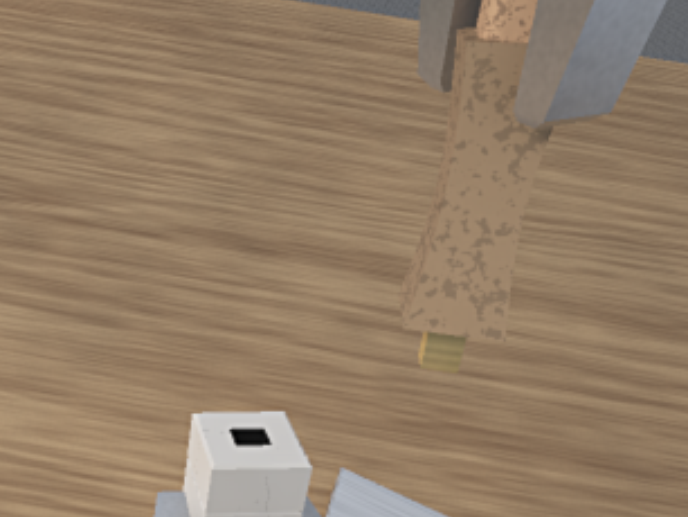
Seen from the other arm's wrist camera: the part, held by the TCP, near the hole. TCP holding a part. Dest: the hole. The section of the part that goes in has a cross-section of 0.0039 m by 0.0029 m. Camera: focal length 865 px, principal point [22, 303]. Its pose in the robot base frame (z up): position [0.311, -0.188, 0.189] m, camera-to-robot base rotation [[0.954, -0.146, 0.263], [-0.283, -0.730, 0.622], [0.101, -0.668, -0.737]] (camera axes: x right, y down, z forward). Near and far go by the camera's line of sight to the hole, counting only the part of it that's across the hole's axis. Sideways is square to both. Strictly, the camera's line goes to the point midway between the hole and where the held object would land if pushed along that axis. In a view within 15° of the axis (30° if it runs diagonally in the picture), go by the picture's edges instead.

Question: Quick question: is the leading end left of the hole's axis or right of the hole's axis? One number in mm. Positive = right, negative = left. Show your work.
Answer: Leading end at [437, 364], hole at [250, 437]
Gap along the axis ≈ 11.7 mm
Pushed straight in, it lands at [414, 444]
Its miss has a component of 162.2 px right
Scale that way ≈ 8.69 px/mm
Offset = 162.2 / 8.69 = 18.7 mm
Final answer: +18.7

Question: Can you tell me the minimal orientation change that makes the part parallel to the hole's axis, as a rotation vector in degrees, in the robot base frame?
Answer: [2, 0, 0]

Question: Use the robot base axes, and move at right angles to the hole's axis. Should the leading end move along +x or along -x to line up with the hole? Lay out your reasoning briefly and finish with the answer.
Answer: Move right ≈ -18.7 mm, along [0.75, -0.63, 0.22]
Move farther from the camera ≈ -6.8 mm, along [0.67, 0.70, -0.25]
x: -18.7 × 0.75 + -6.8 × 0.67 = -18.6 mm
Final answer: -x

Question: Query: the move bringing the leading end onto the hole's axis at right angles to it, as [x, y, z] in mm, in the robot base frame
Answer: [-18.4, 7.0, -2.4]

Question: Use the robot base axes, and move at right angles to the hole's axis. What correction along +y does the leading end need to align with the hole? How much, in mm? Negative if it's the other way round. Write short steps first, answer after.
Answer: Move right ≈ -18.7 mm, along [0.75, -0.63, 0.22]
Move farther from the camera ≈ -6.8 mm, along [0.67, 0.70, -0.25]
y: -18.7 × -0.63 + -6.8 × 0.7 = 7.0 mm
Final answer: +7.0

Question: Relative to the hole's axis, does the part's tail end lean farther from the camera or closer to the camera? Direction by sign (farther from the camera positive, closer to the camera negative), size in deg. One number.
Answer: +2

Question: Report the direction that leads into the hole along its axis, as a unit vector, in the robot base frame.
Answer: [0.00, -0.33, -0.94]

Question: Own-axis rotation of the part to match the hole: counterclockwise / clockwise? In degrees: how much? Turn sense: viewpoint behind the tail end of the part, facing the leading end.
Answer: Unclear from this view: somewhere between 2 degrees clockwise and 26 degrees counterclockwise. I'd look again from closer, or from another side.

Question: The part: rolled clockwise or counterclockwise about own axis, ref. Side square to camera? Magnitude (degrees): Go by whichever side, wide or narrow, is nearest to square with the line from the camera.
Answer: Can't tell exactly from this view: probably between 2 degrees counterclockwise and 30 degrees counterclockwise. I'd look again from closer, or from another side.

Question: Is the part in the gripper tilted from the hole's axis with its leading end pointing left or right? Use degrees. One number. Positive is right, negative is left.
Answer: +1

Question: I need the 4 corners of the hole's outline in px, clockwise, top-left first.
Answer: [228, 428], [264, 428], [272, 445], [235, 446]

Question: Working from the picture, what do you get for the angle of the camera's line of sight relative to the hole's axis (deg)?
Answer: 53 degrees

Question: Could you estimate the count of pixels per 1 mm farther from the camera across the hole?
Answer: 4.9

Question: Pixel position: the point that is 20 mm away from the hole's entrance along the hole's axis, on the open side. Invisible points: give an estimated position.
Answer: [273, 295]

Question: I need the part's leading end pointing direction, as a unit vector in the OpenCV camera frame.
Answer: [0.00, 0.89, 0.45]

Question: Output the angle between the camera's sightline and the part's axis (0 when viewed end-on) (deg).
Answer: 62 degrees

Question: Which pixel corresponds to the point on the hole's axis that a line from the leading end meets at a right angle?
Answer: [263, 357]
